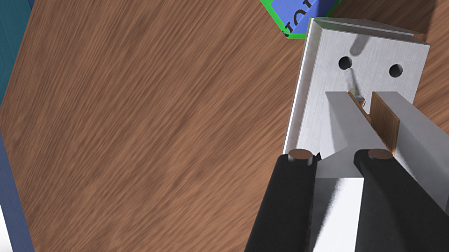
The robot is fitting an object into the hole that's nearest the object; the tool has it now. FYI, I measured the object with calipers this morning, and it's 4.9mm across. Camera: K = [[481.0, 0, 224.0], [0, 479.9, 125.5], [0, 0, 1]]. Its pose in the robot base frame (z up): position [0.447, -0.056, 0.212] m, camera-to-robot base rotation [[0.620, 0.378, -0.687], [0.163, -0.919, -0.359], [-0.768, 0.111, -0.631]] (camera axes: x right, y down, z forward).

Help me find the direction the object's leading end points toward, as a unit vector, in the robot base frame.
[-0.67, 0.06, -0.74]

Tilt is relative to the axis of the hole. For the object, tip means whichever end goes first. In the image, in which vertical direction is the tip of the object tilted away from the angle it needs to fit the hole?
Up

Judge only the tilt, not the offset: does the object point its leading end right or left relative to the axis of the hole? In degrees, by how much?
right, 9.0°

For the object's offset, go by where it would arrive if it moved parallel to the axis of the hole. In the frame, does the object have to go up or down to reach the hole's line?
It has to go up in the frame.

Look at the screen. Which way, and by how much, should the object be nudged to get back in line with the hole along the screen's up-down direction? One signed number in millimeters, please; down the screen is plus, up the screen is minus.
-1.5 mm

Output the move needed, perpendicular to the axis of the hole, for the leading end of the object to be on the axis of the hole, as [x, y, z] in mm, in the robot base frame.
[0.4, 1.6, -0.5]

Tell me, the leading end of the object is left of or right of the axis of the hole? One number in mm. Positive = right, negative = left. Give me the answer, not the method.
-0.9

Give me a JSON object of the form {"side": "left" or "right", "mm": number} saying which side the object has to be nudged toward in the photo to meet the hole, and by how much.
{"side": "right", "mm": 0.9}

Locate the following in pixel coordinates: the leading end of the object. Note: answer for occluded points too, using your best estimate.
(349,73)

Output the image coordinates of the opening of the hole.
(345,63)

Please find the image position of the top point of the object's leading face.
(350,68)

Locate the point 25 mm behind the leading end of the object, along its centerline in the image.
(355,95)

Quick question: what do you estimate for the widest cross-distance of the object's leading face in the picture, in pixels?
11 px

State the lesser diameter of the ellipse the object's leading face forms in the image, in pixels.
10 px

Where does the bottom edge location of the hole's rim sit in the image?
(344,69)

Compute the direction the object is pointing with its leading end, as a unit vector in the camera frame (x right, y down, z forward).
[0.16, -0.39, 0.91]

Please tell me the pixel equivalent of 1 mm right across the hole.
2.5

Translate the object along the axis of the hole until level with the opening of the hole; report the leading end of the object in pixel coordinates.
(343,66)
